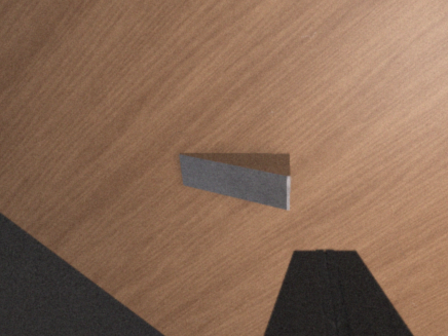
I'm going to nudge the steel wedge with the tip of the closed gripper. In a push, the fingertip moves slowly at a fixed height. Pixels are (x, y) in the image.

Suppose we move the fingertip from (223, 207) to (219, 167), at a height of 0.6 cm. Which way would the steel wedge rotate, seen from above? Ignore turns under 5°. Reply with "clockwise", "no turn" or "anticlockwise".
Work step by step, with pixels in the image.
In the image, it goes mostly up.
The center of mass is at (249, 176). Projected to the push's height, it's at (250, 172).
The push's line passes left of the center of mass.
Pushing up, left of the center of mass, turns it clockwise.
Answer: clockwise
